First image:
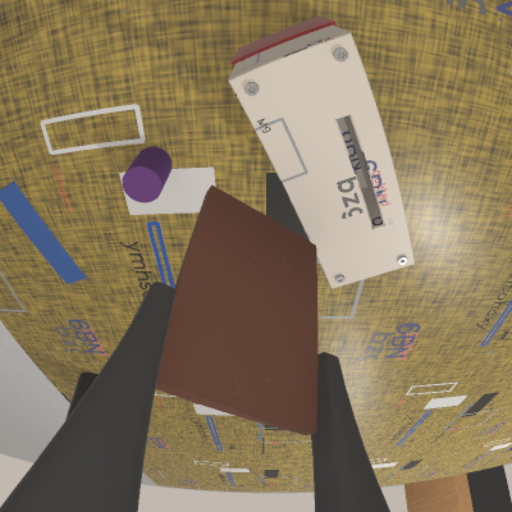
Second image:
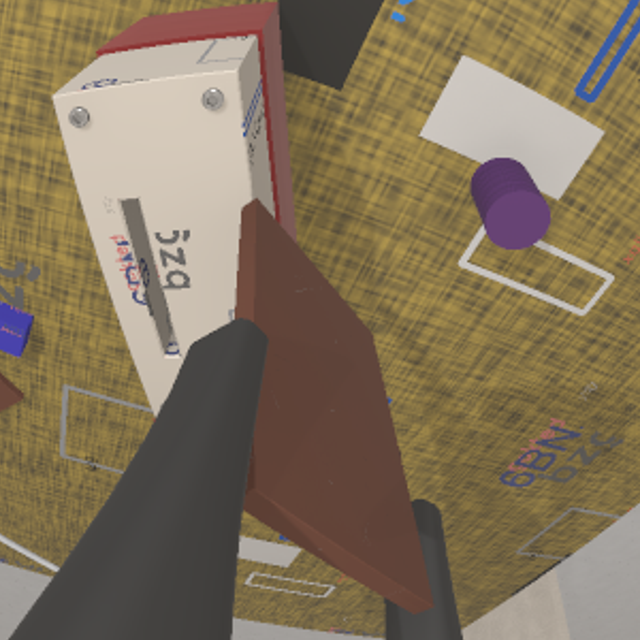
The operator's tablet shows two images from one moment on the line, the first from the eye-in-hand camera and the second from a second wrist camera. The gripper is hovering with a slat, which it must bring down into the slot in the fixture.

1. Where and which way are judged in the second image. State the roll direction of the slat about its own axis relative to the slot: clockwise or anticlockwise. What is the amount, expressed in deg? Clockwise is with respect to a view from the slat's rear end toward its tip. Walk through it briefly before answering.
Across its tip, its midline runs from [305, 279] to [319, 270]
Matched to the slot, that would run from [303, 275] to [321, 274]
So it's rolled about 31° anticlockwise
Answer: anticlockwise, 31 degrees

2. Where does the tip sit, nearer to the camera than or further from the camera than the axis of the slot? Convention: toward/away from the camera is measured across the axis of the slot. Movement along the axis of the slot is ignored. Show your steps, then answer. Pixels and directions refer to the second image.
The second image: tip at [312, 275], slot at [151, 286]
The first image: tip at [264, 219], slot at [363, 176]
Let g be the gap along the axis, d the offset away from the second image's camera, and s the offset to the right in the second image
s ≈ 36.9 mm
In the second image it looks -15.6 mm out along the axis: 0.64 g + 0.75 d - 0.15 s = -15.6
In the first image it looks -1.0 mm out along the axis: 0.52 g - 0.77 d - 0.36 s = -1.0
Solving: g = 1.7 mm, d = -14.8 mm
Answer: nearer

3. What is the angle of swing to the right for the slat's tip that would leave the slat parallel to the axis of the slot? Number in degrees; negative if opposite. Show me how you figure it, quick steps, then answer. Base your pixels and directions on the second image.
Tip at [312, 275]
50 mm back along its center line: [333, 440]
If it were straight, that would be at [305, 448]
The difference has a component of 23.6 px to the right
At about 5.81 px/mm, that's 23.6 / 5.81 = 4.1 mm
Its rear end leans asin(4.1 / 50) = 5° that way, so its tip points to the left
Answer: 5

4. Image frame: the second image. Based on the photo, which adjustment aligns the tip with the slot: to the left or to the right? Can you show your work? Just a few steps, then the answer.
Tip at [312, 275], slot at [151, 286]
Gap along the axis ≈ 1.7 mm
Pushed straight in, it lands at [312, 270]
Its miss has a component of 154.4 px to the right
Scale that way ≈ 4.18 px/mm
Offset = 154.4 / 4.18 = 36.9 mm
Answer: left

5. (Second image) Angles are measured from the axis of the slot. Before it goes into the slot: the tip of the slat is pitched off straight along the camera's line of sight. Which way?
Away from the lens

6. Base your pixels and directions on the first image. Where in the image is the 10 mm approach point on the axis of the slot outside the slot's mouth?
[370, 191]

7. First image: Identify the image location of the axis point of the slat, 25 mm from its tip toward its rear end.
[257, 267]

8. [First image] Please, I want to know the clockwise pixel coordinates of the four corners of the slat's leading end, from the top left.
[211, 184], [316, 245], [309, 250], [206, 192]

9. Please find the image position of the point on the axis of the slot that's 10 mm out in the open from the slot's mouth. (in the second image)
[141, 312]

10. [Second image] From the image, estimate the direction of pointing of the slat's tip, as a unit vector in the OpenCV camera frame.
[-0.12, -0.67, 0.73]

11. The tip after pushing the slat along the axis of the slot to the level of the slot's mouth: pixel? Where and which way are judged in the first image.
[264, 216]
